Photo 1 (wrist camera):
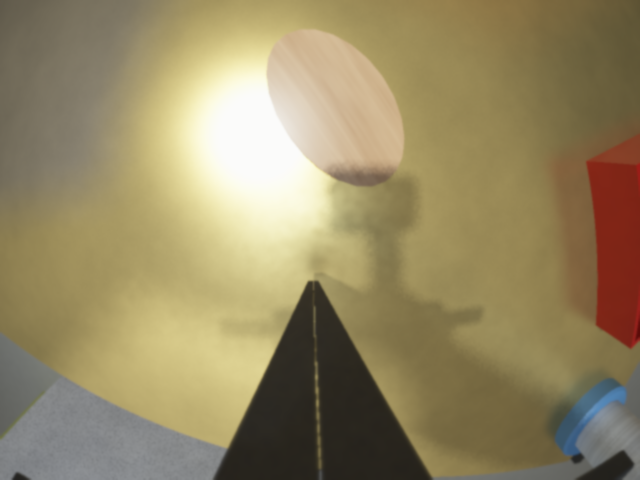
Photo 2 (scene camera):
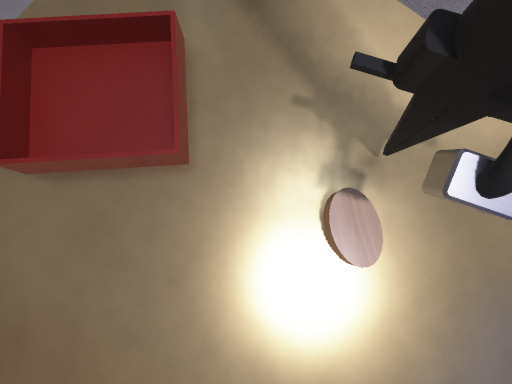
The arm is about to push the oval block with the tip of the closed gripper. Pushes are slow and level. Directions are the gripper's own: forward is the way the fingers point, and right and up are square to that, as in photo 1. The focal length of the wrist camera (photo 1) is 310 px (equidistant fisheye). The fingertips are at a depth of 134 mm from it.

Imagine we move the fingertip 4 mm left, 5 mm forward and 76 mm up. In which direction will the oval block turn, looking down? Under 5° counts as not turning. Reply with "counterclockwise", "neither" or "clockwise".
clockwise

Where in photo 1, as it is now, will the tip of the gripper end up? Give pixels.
(299, 106)

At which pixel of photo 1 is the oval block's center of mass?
(333, 109)

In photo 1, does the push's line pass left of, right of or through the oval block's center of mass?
Left of it

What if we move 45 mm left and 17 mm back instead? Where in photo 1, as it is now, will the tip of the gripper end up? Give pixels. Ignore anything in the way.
(201, 307)

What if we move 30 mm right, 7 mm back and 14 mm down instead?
(382, 318)

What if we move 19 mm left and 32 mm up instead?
(263, 217)

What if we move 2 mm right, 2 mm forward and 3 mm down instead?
(317, 291)
